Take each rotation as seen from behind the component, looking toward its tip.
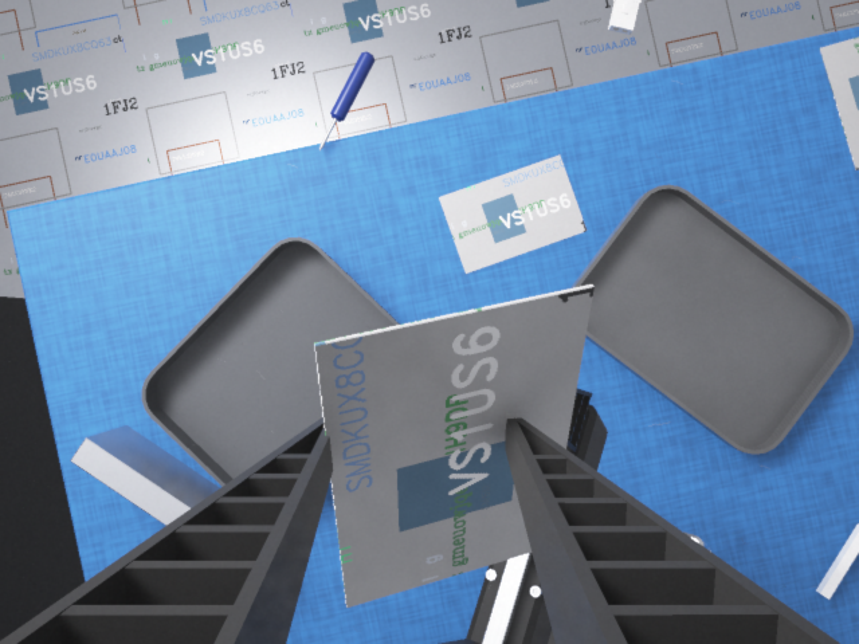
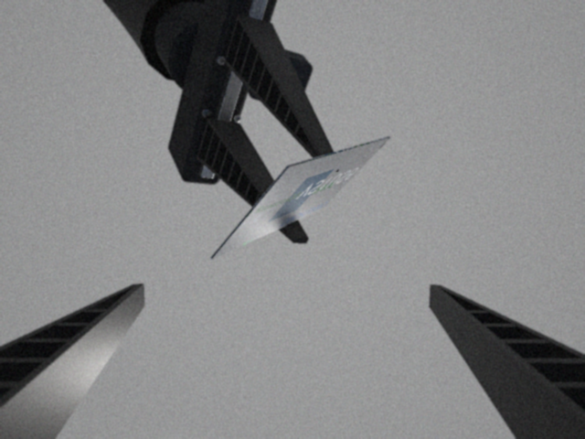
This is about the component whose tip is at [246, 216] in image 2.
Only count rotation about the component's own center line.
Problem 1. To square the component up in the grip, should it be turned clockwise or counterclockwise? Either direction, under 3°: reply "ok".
clockwise

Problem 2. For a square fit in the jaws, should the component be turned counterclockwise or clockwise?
clockwise
